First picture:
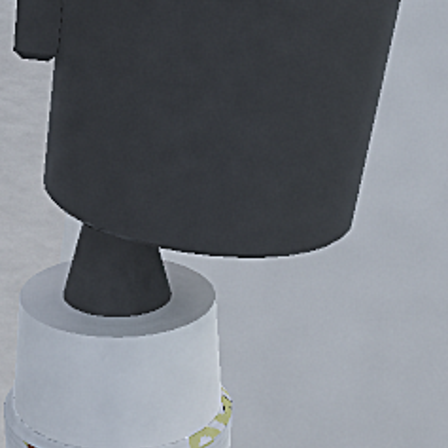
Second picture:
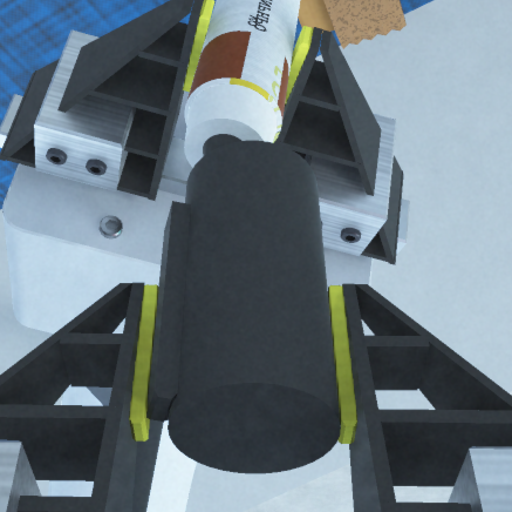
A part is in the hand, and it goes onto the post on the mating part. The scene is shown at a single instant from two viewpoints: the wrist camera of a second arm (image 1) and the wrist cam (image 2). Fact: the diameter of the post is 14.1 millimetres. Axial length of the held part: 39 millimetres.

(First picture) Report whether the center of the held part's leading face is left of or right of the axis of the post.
right
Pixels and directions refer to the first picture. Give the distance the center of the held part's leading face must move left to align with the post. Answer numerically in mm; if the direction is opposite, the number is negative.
+4.9
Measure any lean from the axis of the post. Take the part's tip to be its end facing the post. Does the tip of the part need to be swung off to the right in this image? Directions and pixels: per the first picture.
Yes.
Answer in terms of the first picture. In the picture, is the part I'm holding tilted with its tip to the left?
Yes
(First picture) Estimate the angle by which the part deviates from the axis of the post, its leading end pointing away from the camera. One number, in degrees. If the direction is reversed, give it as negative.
-2
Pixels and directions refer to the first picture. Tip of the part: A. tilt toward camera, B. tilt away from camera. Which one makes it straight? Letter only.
B
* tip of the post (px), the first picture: x=117, y=219
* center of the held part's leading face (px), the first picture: x=196, y=201
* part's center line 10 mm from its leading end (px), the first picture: x=222, y=34
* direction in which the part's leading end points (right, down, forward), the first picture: [-0.10, 0.86, 0.50]
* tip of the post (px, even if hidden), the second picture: x=220, y=174
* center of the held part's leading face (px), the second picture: x=251, y=190
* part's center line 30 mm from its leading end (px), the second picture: x=253, y=360
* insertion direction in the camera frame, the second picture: [0.15, -0.71, 0.69]
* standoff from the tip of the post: 1.3 mm
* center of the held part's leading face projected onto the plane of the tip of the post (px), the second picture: x=252, y=184
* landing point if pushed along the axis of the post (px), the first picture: x=196, y=221
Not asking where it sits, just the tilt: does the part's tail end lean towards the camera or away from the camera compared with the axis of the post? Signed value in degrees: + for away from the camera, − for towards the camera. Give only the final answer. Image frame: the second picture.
-1
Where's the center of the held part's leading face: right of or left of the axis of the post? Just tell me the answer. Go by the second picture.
right
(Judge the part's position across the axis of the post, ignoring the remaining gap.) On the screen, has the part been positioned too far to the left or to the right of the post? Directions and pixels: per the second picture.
It has been positioned too far to the right.
